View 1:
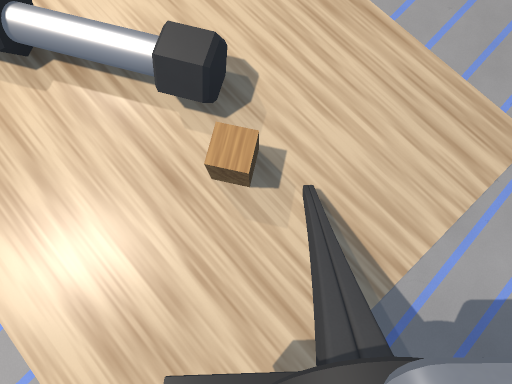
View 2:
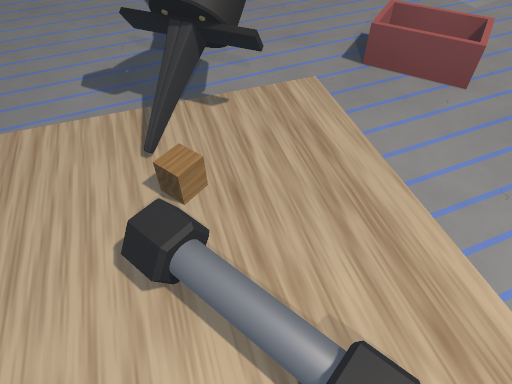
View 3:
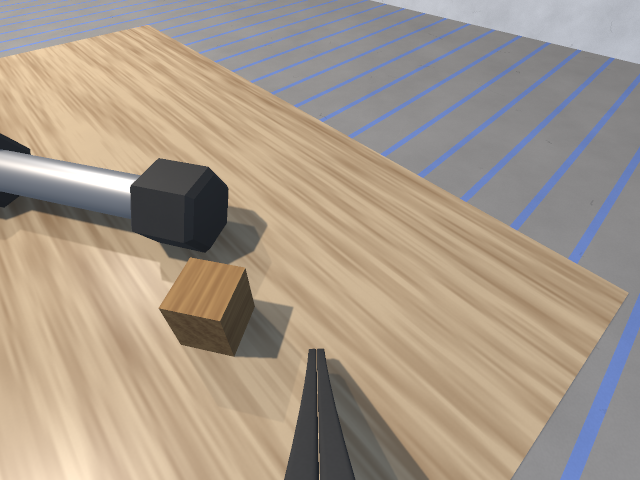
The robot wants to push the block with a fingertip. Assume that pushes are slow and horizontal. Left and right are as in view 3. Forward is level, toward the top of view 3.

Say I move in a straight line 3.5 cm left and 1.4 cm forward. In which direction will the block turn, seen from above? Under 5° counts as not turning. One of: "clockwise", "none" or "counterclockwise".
none

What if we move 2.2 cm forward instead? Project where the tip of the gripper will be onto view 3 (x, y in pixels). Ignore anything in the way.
(316, 309)

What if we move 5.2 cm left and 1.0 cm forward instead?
(193, 332)
